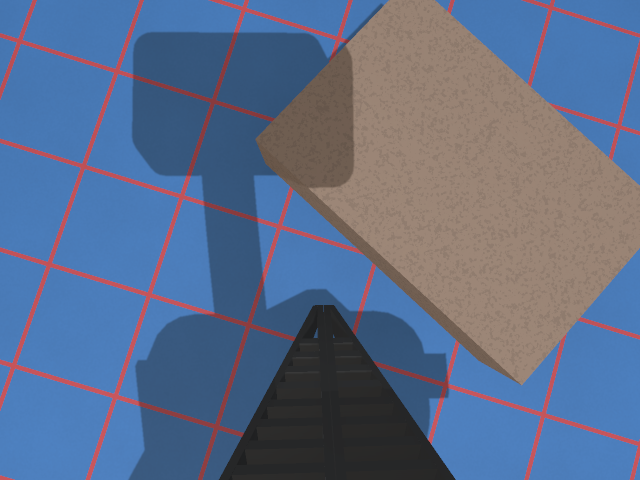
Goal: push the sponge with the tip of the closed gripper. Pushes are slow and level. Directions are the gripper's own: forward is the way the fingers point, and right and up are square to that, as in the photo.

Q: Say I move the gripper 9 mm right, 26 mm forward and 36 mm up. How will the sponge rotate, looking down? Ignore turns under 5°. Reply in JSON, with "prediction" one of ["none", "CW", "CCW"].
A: {"prediction": "CW"}

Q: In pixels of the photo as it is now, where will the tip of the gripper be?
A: (350, 164)

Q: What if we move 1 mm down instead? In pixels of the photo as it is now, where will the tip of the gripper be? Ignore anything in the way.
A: (323, 317)

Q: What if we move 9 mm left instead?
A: (292, 314)

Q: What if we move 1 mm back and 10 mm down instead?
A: (323, 341)
